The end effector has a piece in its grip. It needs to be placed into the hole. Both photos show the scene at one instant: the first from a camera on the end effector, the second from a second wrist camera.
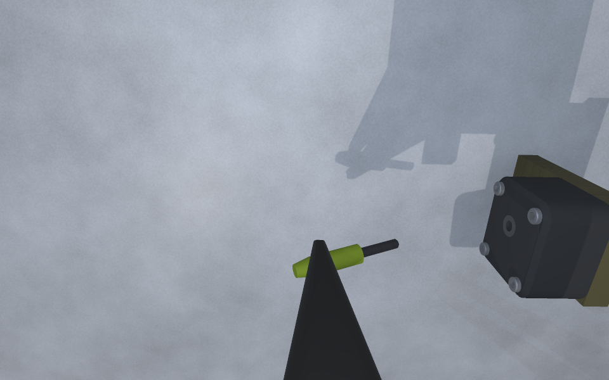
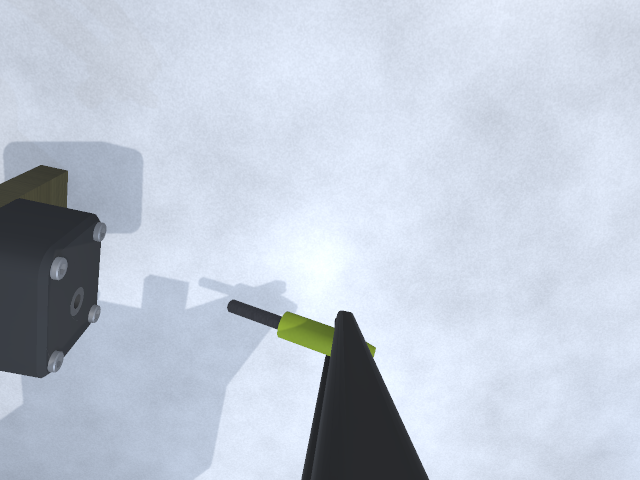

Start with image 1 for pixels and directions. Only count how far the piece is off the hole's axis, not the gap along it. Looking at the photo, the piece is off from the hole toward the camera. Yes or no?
No
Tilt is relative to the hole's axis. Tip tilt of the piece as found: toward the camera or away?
As found, the tip is tilted 17° away from the camera.
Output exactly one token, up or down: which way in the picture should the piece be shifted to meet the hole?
up
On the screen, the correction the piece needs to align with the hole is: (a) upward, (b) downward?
(a) upward
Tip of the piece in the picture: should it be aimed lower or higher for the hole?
lower
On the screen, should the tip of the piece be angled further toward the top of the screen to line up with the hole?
No
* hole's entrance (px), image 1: [509, 226]
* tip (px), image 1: [396, 243]
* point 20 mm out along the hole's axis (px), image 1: [460, 225]
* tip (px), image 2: [229, 305]
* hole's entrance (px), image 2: [77, 301]
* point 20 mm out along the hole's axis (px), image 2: [144, 314]
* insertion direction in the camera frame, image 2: [-0.97, -0.21, -0.08]
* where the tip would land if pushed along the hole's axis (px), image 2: [78, 275]
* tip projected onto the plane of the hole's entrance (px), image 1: [503, 244]
